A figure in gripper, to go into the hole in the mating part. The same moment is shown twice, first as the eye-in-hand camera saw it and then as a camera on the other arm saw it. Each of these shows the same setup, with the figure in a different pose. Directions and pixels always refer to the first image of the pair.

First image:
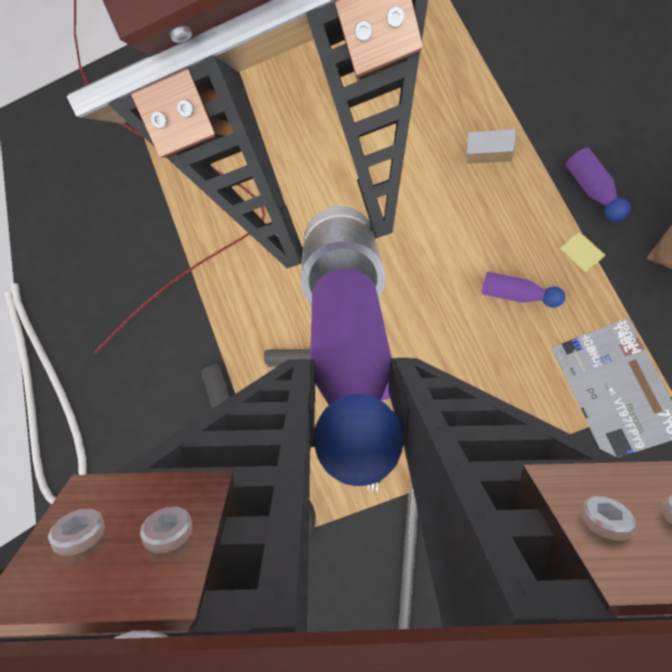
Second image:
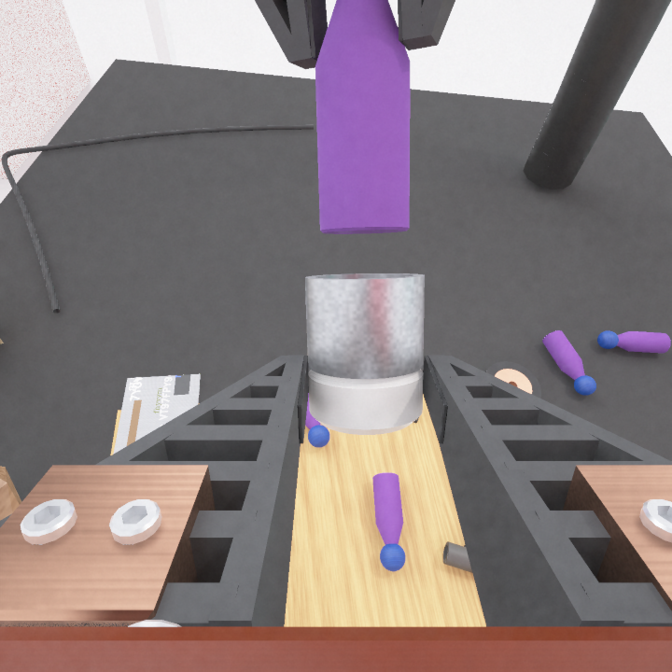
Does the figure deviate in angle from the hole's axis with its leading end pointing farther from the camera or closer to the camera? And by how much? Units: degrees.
0 degrees
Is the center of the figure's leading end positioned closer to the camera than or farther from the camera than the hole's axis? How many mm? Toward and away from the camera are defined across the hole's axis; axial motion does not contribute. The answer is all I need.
0 mm

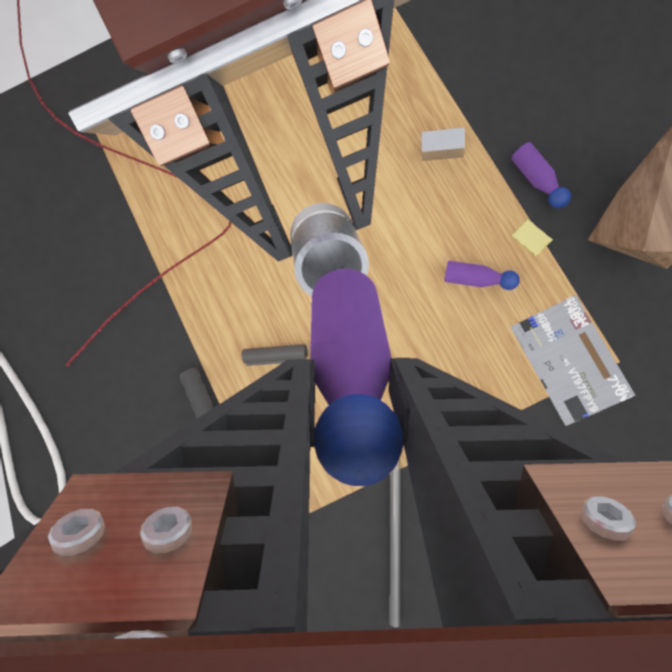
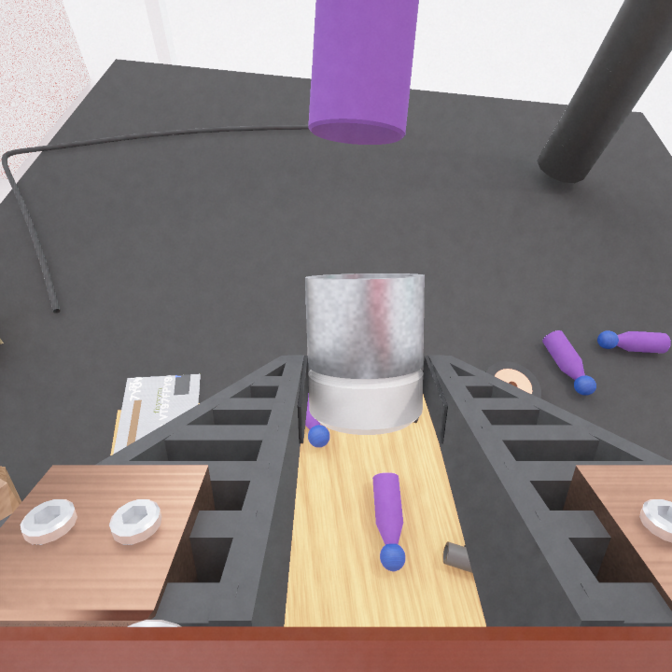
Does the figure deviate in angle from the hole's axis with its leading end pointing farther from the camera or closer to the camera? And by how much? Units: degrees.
Farther, 2 degrees
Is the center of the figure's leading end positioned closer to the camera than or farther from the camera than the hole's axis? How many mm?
Closer, 4 mm

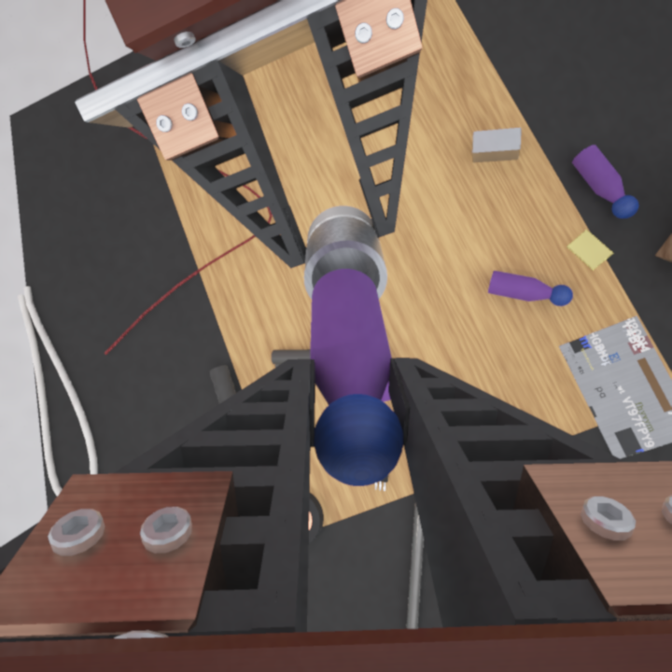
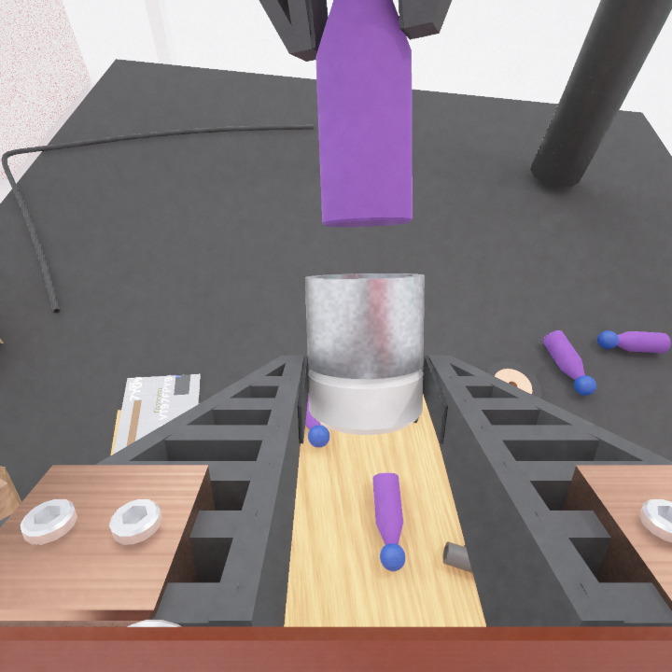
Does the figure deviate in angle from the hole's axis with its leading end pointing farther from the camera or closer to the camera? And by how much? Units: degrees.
0 degrees
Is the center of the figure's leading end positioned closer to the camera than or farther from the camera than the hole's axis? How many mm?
0 mm

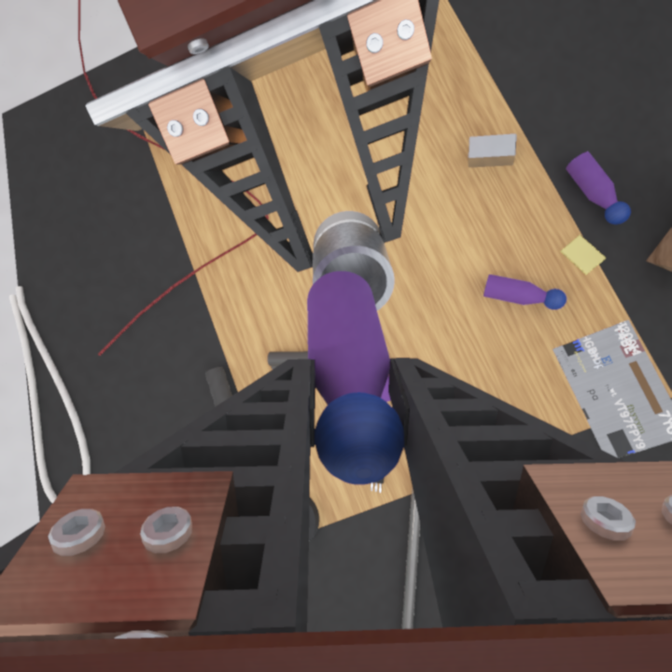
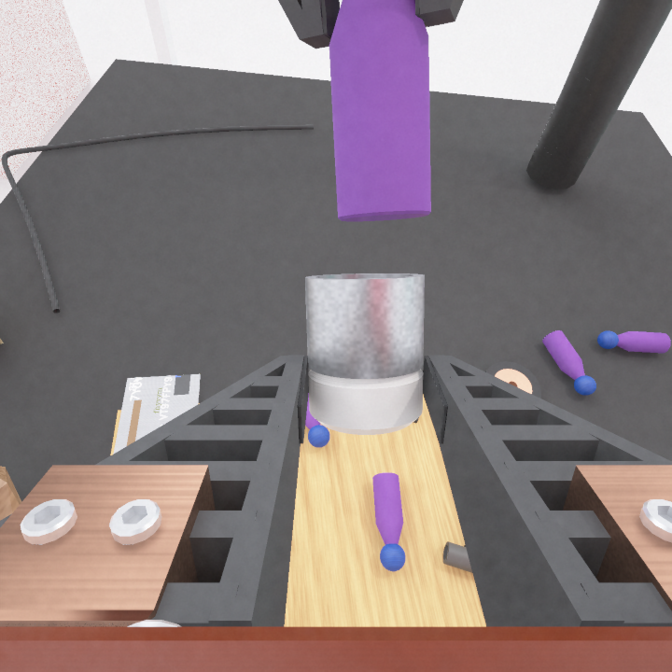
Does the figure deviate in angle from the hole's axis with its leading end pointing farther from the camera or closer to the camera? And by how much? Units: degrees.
Farther, 1 degree
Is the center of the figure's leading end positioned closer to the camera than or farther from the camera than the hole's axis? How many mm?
Closer, 2 mm
